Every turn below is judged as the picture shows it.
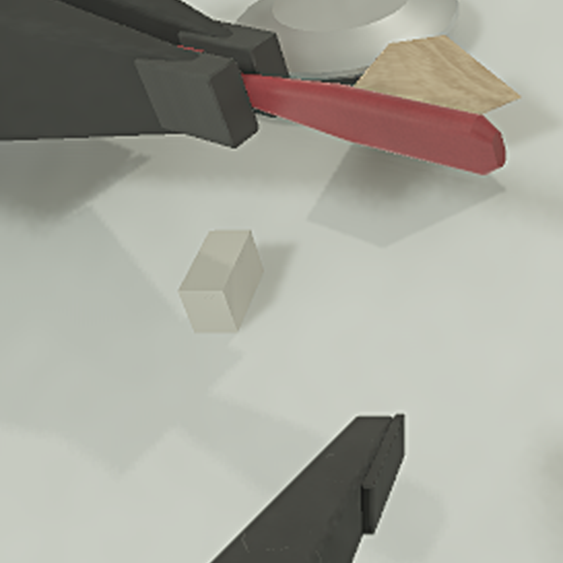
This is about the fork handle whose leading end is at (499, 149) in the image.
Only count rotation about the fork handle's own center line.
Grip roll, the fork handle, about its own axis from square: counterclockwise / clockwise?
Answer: Counterclockwise

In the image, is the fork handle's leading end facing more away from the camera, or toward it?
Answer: Toward
